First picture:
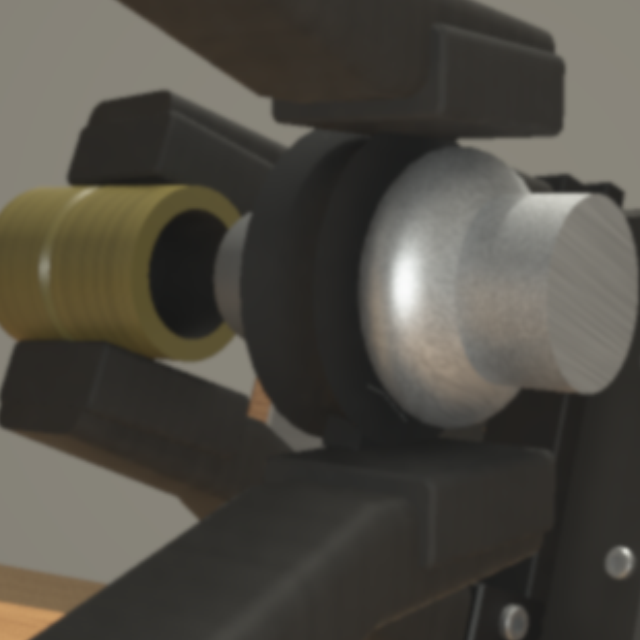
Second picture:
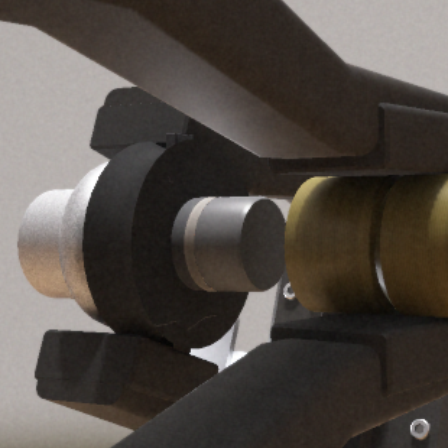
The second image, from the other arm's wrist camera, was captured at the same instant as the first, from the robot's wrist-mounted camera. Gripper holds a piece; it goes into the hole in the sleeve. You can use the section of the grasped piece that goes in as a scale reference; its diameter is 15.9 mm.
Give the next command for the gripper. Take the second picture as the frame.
It's lined up and straight, so guide it straight in.
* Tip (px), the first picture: (257, 276)
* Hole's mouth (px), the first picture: (195, 274)
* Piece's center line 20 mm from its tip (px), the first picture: (395, 283)
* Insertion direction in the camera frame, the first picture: [-0.82, -0.03, 0.57]
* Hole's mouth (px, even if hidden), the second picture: (318, 244)
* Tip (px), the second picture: (265, 244)
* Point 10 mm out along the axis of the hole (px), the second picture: (265, 244)
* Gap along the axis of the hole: 10.0 mm
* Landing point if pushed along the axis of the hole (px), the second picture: (318, 244)
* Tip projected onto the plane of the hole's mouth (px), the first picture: (195, 274)
